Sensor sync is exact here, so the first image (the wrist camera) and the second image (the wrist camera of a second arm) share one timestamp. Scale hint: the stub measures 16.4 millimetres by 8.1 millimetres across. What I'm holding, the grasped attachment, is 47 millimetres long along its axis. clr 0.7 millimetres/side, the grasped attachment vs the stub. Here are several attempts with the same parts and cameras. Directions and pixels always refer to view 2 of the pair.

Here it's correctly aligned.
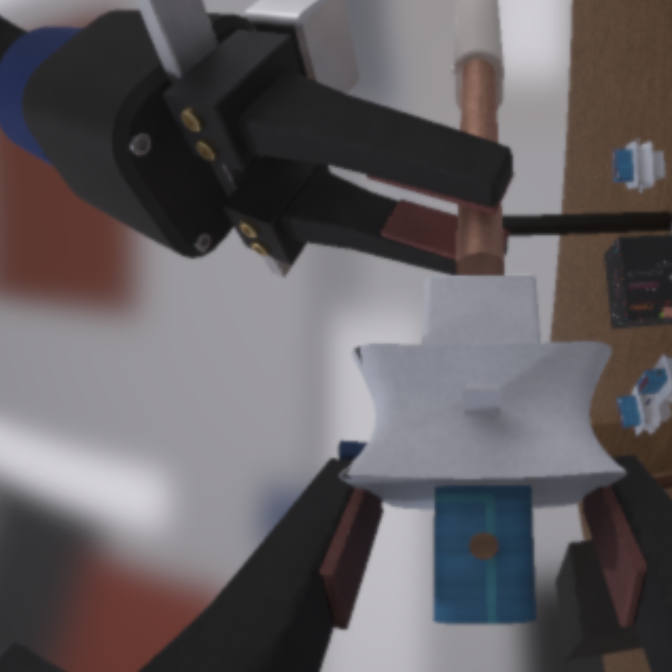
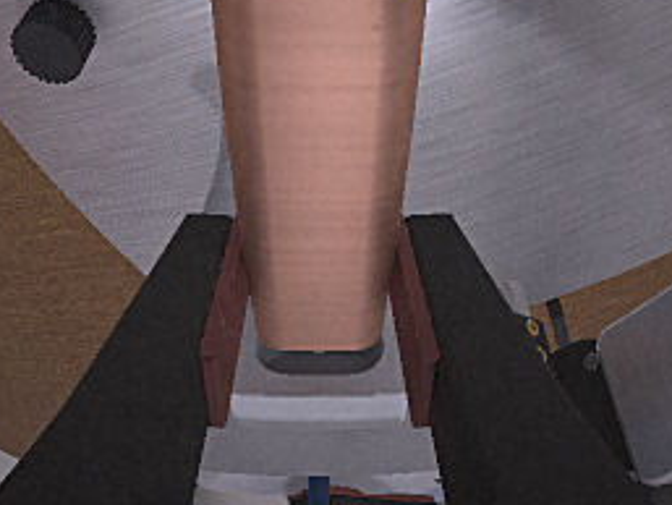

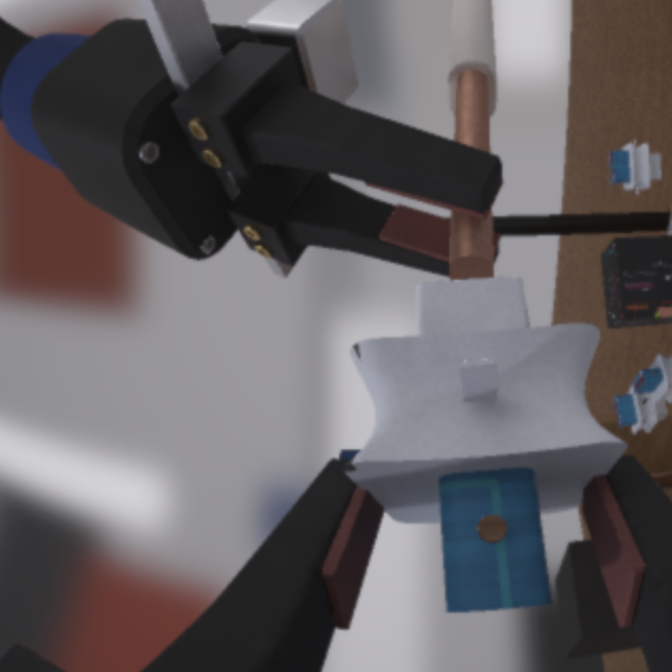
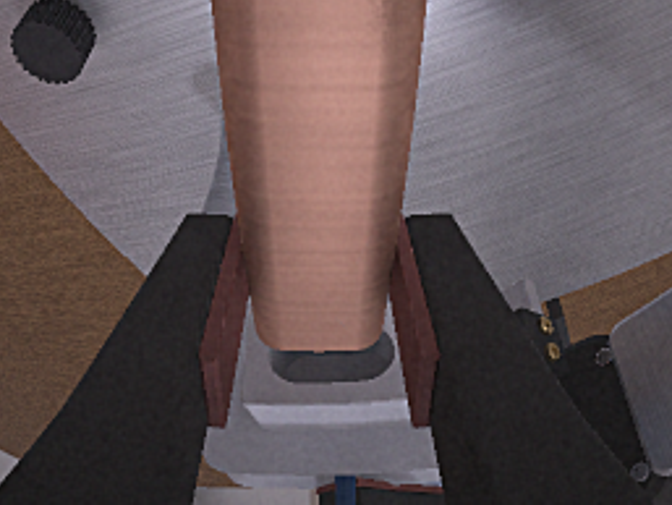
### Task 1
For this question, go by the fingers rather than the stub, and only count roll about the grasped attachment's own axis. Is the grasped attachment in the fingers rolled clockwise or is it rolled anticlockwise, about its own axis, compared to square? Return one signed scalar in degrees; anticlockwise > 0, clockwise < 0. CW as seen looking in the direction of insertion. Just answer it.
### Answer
+1
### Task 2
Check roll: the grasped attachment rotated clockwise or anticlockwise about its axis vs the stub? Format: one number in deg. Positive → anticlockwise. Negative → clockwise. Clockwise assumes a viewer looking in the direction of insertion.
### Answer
0
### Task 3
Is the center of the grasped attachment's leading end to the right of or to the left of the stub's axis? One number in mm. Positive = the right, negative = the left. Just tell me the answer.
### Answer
+1.7
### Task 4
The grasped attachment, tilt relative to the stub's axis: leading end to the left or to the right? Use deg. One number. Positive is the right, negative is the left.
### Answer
-6
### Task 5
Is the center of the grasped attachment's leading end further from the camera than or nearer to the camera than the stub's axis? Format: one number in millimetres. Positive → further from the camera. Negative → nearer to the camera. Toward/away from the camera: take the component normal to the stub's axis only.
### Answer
0.0
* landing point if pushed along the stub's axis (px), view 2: (332, 324)
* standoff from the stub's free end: 9.4 mm

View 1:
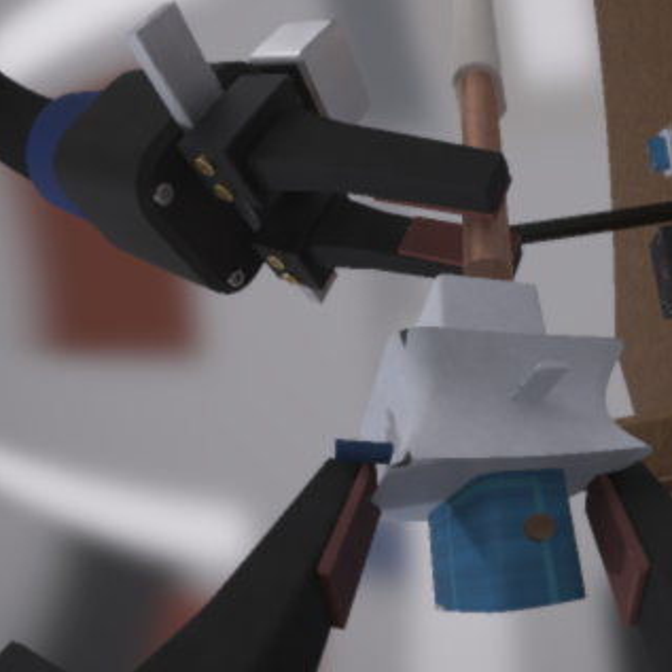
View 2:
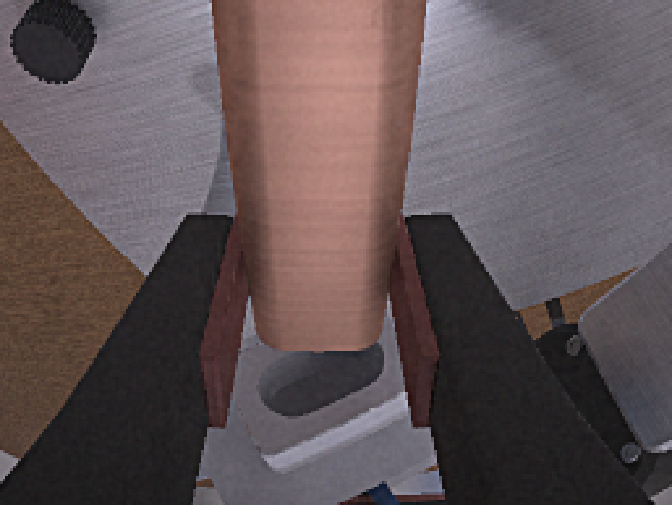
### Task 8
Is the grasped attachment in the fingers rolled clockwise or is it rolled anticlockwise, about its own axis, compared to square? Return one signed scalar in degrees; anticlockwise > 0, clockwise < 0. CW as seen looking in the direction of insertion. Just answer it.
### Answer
-18
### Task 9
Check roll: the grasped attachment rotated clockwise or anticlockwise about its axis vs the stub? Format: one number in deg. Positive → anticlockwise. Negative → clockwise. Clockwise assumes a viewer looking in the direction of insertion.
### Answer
-27
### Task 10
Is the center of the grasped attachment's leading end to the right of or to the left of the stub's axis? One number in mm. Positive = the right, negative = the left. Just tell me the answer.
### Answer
+0.4
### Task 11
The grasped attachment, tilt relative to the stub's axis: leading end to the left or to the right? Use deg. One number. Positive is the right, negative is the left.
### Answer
-3
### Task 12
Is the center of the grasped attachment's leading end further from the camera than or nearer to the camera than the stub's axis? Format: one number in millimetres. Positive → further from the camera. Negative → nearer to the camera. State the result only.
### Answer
-4.3
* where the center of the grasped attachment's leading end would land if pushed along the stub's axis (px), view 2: (322, 352)
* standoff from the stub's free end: 7.0 mm

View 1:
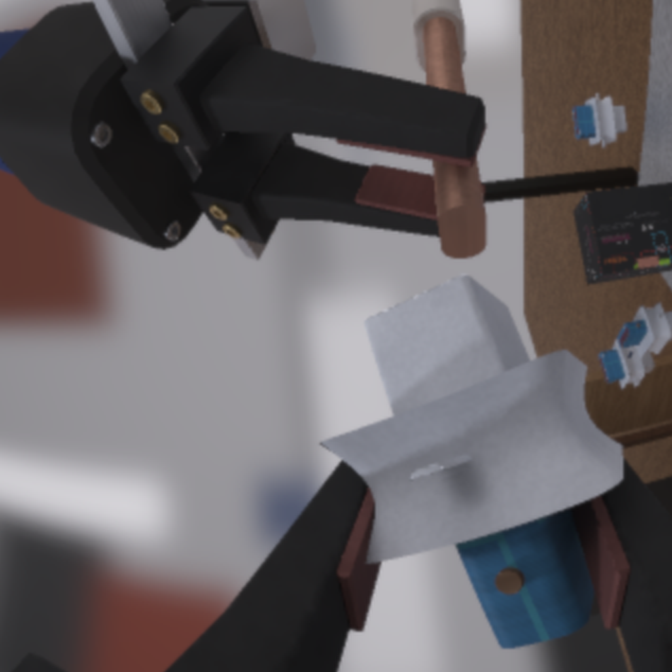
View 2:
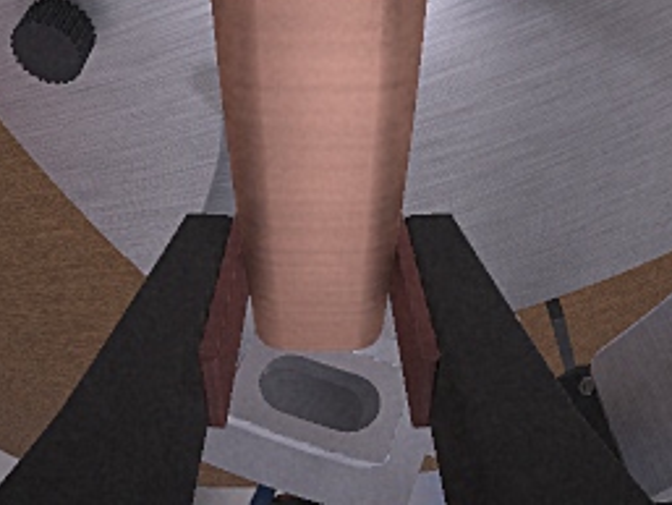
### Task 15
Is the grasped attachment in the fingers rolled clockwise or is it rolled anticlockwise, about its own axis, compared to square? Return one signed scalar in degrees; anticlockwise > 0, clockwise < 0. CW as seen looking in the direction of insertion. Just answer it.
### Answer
+17
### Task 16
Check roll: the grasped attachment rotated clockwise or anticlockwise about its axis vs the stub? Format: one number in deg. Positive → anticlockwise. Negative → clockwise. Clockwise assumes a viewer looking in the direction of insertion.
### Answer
+19
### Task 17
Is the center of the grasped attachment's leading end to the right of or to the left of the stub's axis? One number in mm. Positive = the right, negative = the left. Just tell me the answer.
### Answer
+0.2
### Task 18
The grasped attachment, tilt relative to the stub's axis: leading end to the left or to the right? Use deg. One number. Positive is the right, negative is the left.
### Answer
+7
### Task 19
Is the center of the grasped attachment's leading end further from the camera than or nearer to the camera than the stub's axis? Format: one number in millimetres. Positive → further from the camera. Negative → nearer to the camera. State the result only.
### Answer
-4.6
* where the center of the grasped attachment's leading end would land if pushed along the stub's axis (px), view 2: (320, 355)
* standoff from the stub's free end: 14.3 mm

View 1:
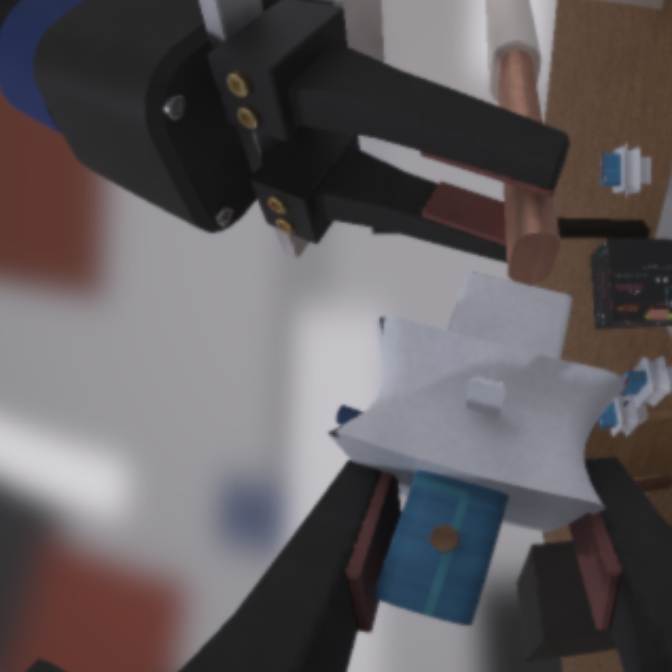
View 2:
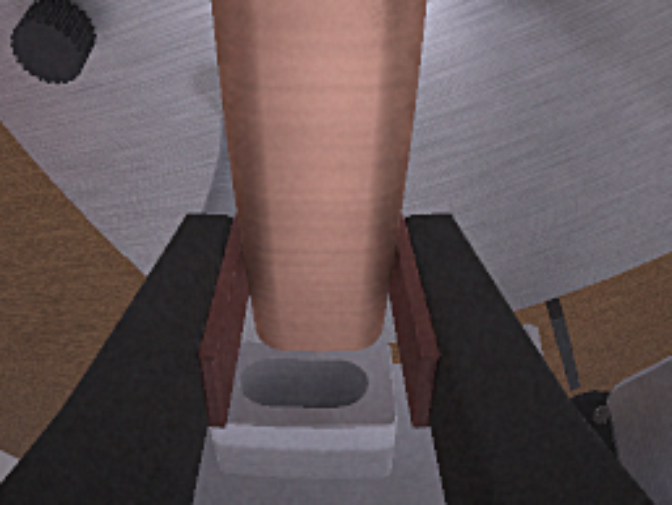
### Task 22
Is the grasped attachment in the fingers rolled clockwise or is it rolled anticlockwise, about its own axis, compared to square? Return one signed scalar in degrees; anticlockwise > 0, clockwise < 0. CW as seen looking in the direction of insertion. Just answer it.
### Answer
-3
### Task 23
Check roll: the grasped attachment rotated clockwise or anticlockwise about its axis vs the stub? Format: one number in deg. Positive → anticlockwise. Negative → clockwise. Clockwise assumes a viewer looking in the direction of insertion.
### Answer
+2
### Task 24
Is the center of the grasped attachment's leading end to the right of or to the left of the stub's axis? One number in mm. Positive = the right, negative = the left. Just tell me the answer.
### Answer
-2.2
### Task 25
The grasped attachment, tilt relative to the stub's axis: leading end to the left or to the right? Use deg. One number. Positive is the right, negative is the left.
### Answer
-1
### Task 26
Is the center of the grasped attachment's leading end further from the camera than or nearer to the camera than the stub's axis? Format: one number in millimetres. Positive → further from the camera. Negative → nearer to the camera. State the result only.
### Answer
-4.0
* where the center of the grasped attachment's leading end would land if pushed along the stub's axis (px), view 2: (302, 351)
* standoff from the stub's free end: 11.2 mm

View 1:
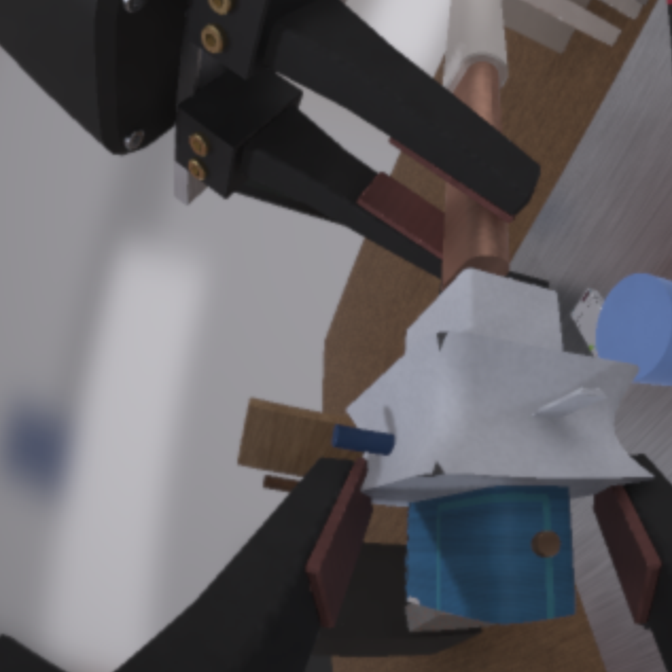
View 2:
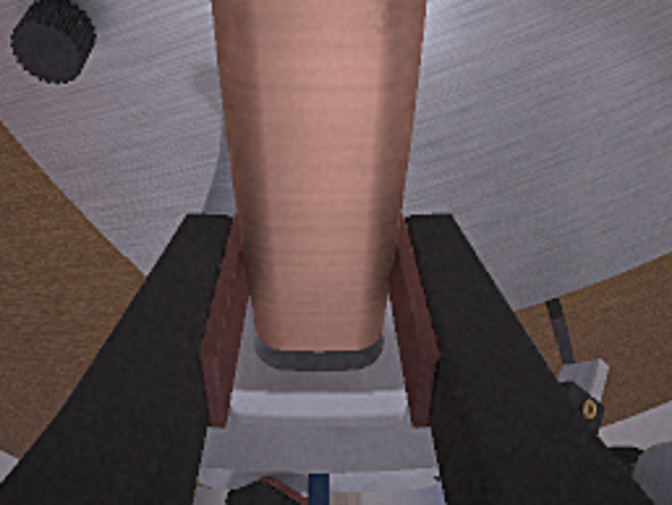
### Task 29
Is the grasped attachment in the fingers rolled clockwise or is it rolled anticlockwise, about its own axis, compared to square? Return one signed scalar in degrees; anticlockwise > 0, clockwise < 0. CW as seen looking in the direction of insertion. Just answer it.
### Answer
-29
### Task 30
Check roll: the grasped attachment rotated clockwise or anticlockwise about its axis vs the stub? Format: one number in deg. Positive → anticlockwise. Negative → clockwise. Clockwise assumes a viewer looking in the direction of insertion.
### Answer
0
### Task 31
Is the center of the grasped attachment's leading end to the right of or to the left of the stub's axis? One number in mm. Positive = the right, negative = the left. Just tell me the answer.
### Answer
0.0
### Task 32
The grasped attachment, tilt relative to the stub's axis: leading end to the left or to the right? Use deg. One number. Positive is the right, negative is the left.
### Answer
0
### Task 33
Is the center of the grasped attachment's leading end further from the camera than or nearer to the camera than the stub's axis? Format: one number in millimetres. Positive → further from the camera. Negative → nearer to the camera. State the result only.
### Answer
+0.5
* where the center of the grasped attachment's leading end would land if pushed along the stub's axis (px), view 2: (318, 321)
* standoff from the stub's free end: 6.4 mm
